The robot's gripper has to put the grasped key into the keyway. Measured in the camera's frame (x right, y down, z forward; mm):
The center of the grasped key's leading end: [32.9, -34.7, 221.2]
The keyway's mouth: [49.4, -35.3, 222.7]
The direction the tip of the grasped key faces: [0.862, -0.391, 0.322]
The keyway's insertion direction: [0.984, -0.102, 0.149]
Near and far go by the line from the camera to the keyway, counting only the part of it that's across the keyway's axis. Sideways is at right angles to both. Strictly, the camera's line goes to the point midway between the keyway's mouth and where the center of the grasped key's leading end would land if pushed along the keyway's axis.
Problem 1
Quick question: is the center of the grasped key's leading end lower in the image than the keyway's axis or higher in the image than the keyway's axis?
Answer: higher
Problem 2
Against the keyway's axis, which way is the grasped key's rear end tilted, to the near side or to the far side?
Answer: near side
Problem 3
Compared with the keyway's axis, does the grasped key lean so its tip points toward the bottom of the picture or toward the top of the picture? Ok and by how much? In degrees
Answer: up, 16 degrees
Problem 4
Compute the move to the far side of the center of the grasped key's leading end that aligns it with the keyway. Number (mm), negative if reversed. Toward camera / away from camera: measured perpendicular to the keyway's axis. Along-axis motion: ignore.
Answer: -1.2
